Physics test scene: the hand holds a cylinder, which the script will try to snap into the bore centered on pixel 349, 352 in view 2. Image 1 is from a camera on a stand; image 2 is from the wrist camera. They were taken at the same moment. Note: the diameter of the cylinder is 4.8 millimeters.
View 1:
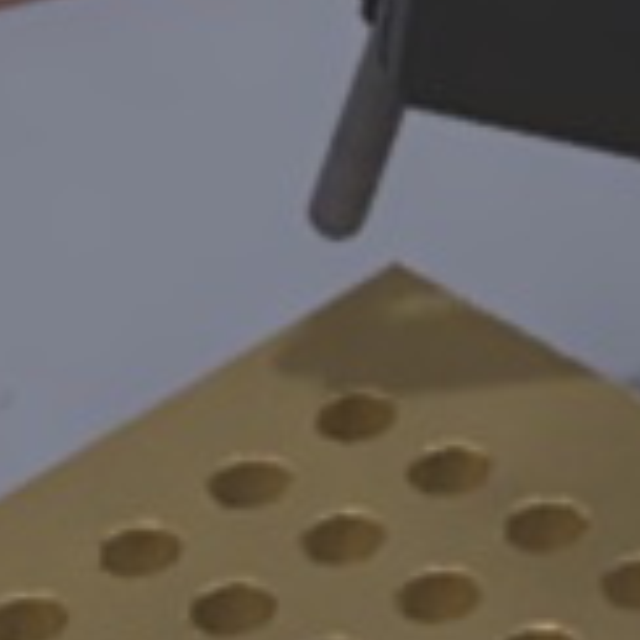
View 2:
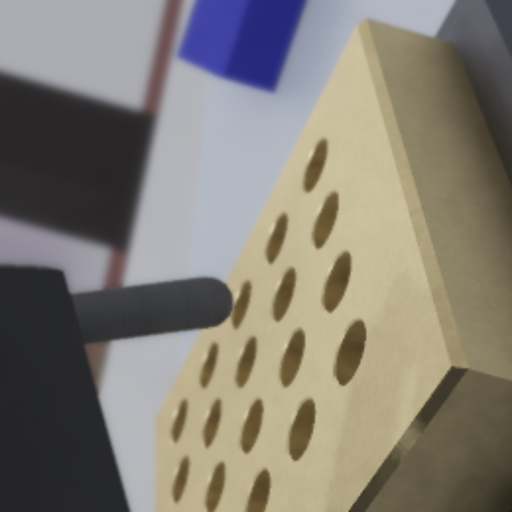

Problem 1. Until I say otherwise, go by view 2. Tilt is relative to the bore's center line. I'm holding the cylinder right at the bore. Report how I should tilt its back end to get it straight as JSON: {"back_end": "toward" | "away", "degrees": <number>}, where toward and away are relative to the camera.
{"back_end": "away", "degrees": 10}
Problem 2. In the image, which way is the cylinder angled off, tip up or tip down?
Tip up
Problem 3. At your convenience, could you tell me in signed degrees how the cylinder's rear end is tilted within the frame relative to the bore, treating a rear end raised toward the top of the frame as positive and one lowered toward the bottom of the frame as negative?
-22°
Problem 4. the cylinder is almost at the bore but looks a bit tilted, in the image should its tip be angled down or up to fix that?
its tip should be angled down.
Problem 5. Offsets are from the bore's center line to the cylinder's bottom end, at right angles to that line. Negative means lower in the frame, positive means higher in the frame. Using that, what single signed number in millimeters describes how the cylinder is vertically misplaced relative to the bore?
+1.8 mm
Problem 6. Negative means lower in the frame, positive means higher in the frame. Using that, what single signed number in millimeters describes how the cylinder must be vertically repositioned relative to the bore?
-1.8 mm
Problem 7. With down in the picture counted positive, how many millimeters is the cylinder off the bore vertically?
-1.8 mm
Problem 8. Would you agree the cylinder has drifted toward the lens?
Yes
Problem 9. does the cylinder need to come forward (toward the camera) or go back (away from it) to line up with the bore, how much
back, 5.5 mm
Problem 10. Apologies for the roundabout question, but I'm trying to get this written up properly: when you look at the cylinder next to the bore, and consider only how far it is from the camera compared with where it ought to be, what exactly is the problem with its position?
It's too close to the camera
